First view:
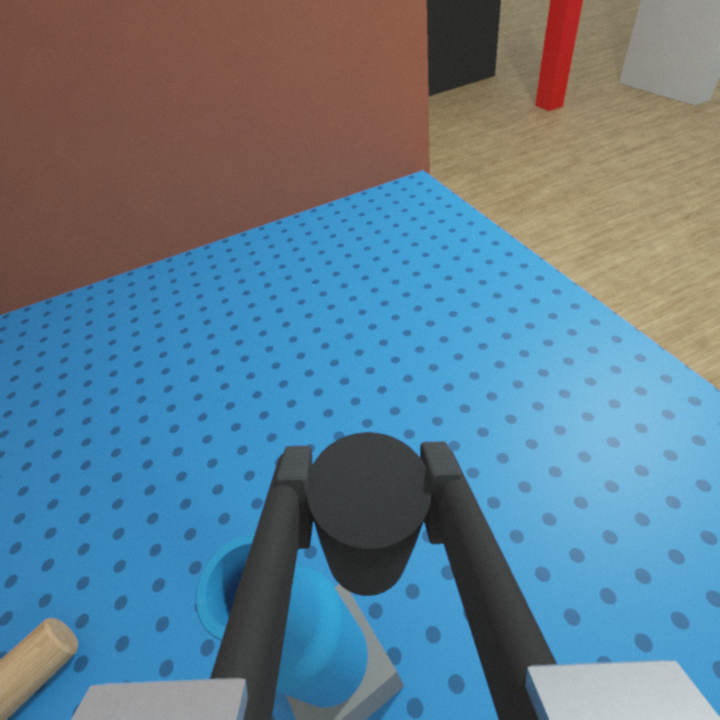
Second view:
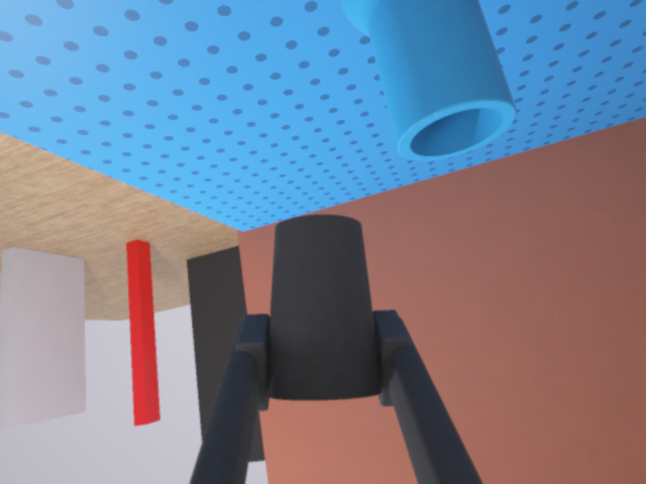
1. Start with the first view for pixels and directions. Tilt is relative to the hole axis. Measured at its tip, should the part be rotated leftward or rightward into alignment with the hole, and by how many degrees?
Rightward, 8°
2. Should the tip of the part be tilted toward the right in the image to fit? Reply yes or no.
yes
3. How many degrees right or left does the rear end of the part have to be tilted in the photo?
8° left.
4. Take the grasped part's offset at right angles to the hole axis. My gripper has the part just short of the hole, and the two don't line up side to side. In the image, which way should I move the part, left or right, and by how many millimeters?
Left, 41.2 mm
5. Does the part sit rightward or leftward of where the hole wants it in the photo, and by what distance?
Rightward, 41.2 mm
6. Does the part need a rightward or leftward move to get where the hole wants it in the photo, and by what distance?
Leftward, 41.2 mm
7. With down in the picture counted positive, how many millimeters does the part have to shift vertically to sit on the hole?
1.1 mm
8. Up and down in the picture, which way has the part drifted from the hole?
Up
